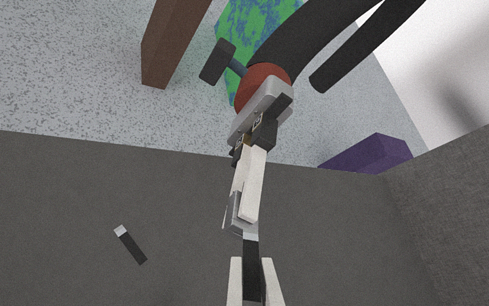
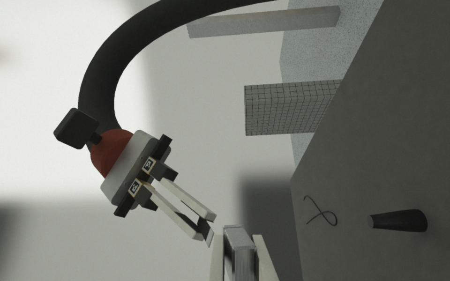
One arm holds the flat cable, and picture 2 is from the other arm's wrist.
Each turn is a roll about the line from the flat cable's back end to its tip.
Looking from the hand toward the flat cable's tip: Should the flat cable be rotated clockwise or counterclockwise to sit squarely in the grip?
Counterclockwise
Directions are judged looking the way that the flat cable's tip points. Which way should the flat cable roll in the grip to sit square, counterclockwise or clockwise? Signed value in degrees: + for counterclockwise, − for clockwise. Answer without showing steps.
+11
